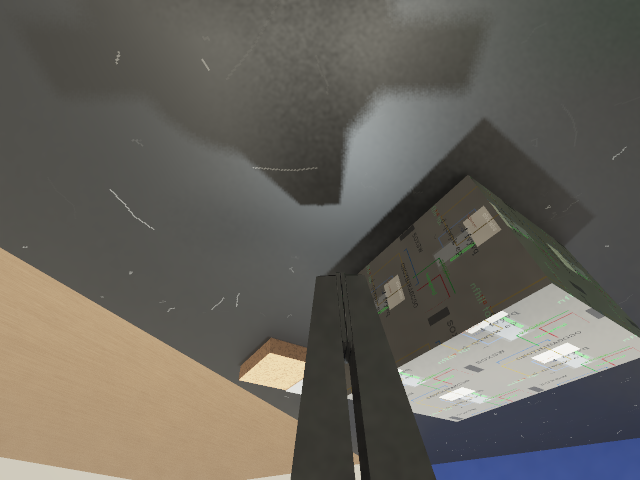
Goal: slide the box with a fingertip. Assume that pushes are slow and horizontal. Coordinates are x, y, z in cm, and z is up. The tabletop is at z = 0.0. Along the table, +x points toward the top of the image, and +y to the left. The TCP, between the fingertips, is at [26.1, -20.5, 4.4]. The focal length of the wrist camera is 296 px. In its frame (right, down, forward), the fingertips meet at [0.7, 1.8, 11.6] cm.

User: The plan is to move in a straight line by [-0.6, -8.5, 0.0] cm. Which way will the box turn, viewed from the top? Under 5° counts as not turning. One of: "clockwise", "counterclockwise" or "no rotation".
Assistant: clockwise
